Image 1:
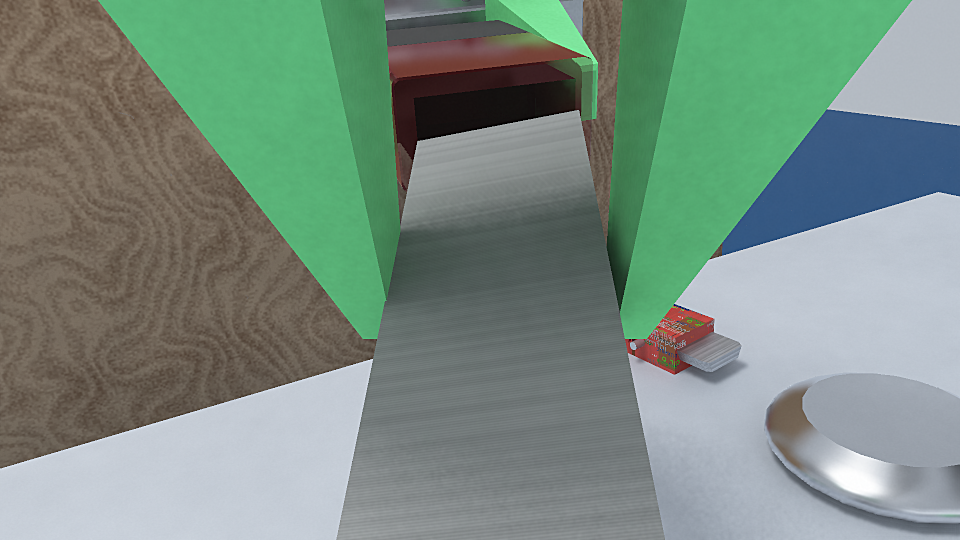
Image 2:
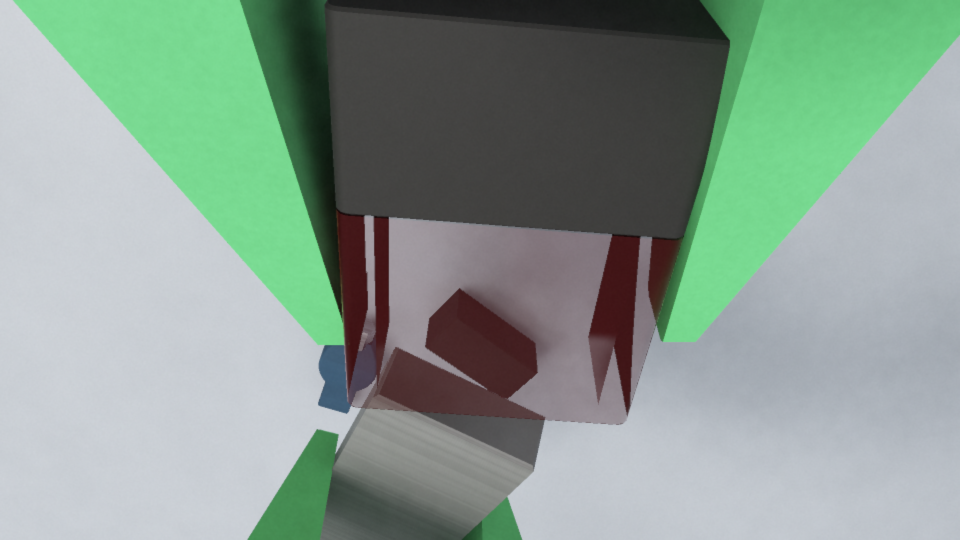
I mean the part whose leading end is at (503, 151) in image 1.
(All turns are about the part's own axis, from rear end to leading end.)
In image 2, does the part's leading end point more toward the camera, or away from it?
Toward

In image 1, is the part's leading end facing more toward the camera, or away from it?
Away

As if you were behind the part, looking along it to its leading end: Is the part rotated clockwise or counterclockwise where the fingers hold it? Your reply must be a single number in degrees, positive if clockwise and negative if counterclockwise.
-11

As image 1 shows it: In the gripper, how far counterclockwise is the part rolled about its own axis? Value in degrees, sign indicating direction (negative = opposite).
11

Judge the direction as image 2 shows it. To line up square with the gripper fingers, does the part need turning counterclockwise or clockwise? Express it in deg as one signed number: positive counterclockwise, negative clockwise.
11

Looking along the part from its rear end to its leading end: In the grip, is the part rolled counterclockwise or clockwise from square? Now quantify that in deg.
Counterclockwise, 11 deg
